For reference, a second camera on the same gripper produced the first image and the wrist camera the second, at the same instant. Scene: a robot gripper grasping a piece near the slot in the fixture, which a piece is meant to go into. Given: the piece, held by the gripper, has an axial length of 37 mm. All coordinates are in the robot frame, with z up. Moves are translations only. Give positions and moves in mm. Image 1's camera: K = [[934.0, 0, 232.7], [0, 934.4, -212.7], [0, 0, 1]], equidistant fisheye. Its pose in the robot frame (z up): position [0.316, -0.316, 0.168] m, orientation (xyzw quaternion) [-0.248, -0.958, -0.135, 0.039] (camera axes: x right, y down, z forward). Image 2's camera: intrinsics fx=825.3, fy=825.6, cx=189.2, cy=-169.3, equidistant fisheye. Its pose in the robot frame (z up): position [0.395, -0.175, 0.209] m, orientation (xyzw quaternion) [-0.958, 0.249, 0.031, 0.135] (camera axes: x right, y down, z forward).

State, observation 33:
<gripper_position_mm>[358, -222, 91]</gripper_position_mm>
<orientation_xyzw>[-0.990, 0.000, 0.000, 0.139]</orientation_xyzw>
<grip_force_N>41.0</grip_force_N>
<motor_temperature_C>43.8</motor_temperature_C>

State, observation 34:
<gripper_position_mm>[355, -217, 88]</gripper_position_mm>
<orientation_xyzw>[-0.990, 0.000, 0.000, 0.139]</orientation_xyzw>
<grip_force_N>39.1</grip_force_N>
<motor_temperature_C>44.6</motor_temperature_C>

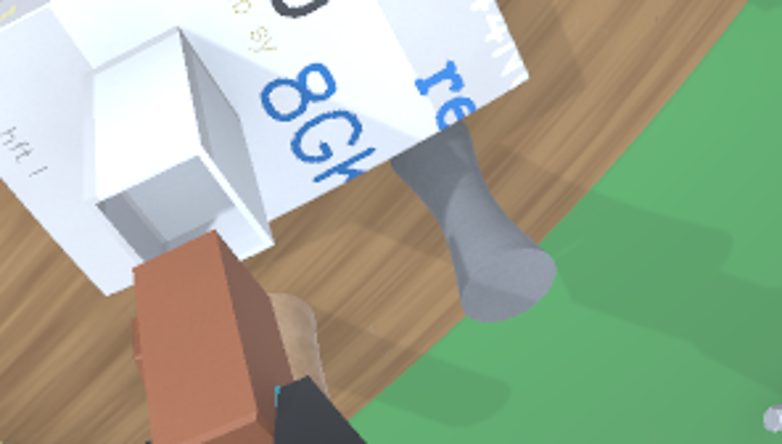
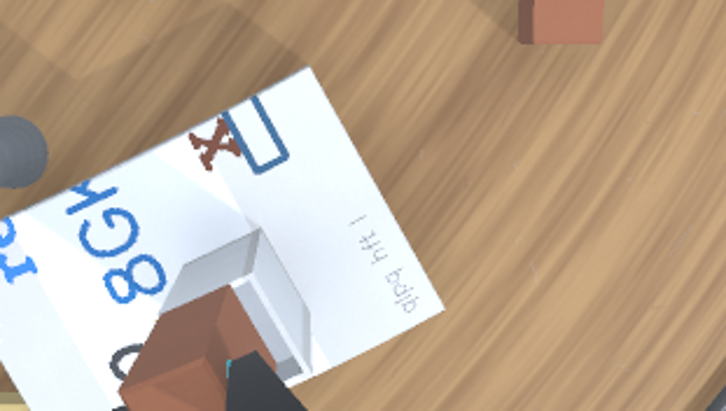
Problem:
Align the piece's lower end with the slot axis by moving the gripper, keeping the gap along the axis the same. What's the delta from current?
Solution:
[0, -5, 0]
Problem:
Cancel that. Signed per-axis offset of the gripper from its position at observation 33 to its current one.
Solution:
[-3, 5, -3]
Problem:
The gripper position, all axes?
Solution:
[355, -217, 88]
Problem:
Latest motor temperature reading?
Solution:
44.6 C
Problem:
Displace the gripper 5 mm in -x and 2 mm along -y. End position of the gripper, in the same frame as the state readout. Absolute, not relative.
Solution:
[350, -219, 88]
